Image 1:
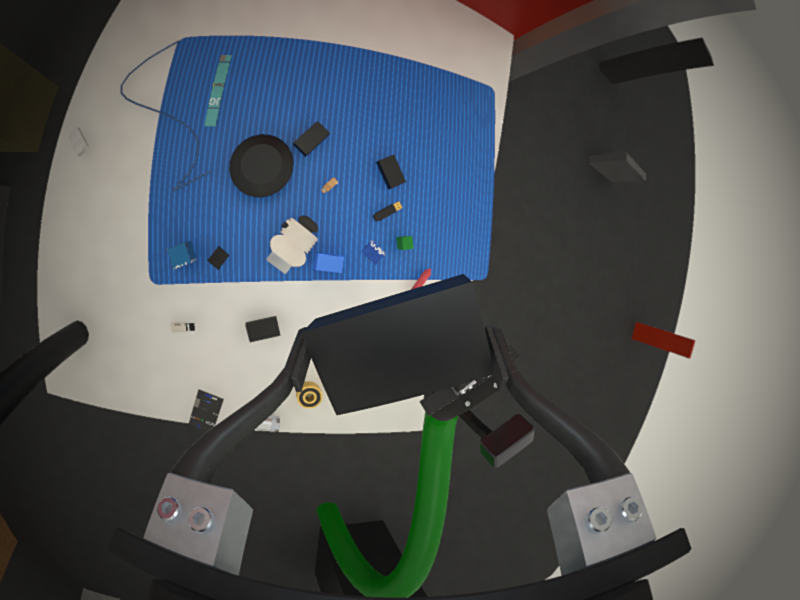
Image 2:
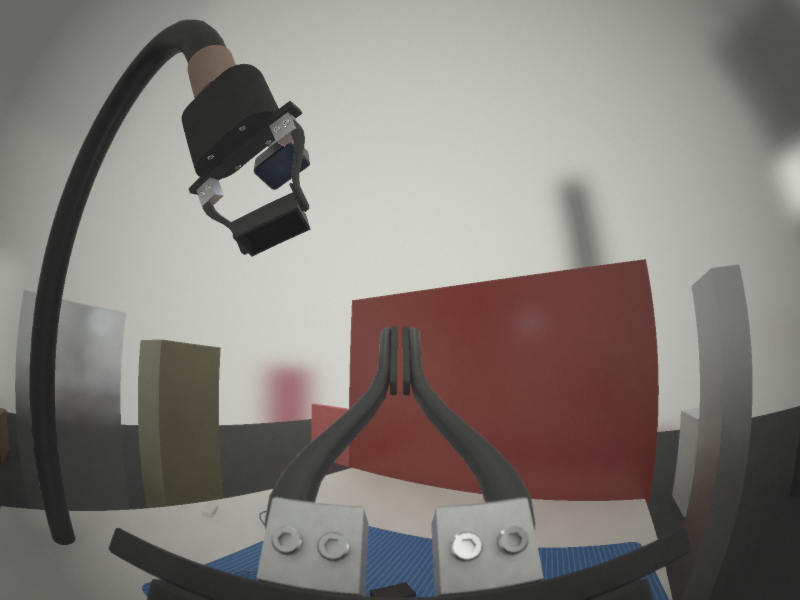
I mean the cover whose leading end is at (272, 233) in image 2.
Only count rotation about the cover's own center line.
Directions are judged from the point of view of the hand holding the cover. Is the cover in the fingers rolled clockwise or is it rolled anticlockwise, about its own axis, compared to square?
Anticlockwise

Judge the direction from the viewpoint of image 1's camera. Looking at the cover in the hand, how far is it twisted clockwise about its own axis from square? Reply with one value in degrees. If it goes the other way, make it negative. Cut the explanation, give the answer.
-17

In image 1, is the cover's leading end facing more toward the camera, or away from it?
Away

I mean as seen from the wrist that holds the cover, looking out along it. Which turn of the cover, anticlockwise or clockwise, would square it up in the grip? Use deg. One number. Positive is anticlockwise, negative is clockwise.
-17

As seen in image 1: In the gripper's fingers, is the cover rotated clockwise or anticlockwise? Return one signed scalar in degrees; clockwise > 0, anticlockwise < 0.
-17
